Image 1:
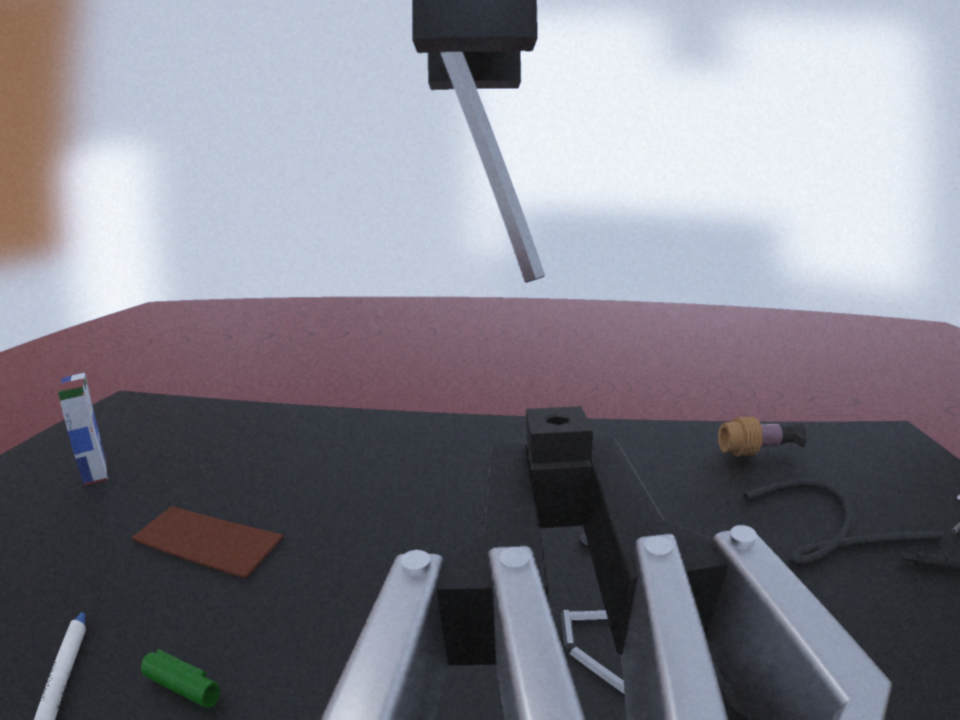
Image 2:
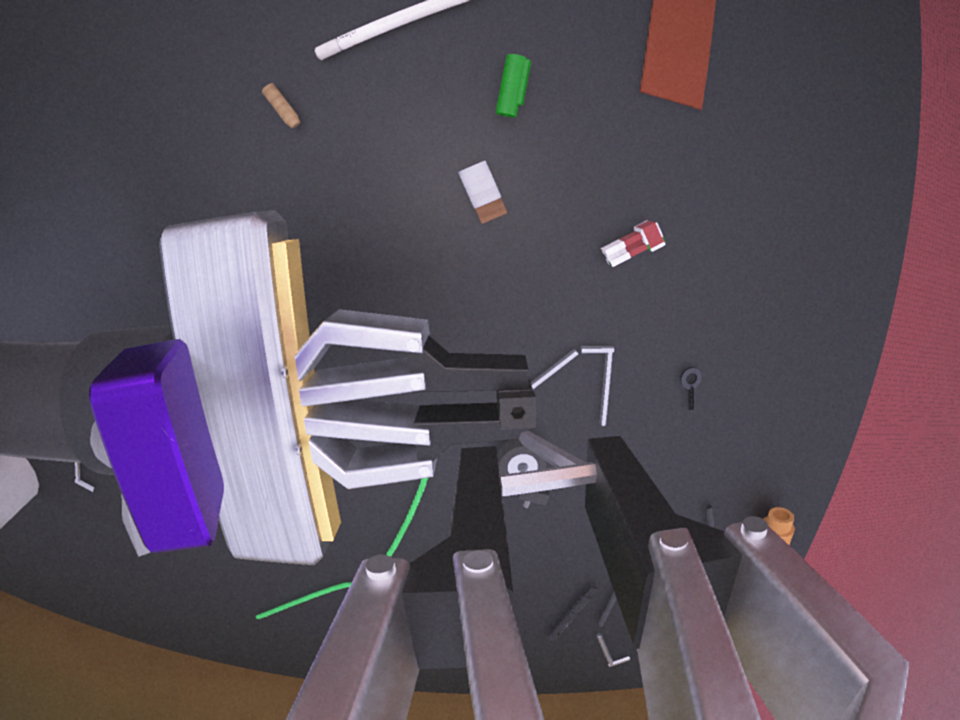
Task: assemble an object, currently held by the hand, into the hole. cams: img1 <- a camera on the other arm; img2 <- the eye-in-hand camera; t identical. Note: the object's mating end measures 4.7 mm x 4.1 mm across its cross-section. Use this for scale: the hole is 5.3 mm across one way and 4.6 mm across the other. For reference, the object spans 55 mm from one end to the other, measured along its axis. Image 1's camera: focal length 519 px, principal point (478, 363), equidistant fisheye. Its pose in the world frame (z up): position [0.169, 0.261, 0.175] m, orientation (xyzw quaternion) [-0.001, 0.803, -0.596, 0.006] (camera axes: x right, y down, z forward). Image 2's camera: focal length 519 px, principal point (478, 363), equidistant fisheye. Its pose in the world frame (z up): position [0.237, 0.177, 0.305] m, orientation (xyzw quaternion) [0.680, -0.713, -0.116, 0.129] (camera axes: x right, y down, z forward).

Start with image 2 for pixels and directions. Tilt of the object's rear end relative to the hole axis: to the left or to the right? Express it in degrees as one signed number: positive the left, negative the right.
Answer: -11
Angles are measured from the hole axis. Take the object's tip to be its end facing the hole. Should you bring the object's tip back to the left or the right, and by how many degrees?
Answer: The right, 11°
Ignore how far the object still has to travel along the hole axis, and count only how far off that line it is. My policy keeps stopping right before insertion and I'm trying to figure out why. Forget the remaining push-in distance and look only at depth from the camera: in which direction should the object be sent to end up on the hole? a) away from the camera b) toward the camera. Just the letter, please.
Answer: a
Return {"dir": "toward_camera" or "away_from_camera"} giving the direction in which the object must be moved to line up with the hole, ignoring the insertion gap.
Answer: {"dir": "away_from_camera"}
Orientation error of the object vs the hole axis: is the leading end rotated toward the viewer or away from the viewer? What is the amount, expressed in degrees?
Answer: 15° away
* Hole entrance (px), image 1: (557, 419)
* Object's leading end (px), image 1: (535, 280)
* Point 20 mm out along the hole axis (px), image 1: (557, 326)
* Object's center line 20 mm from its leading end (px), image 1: (500, 183)
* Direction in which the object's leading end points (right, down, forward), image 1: [0.33, 0.93, 0.13]
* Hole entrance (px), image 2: (518, 413)
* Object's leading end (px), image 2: (525, 437)
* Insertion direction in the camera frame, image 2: [-0.03, -0.30, 0.95]
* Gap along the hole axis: 29 mm
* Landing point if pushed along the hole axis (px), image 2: (516, 402)
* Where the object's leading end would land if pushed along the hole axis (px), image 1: (537, 420)
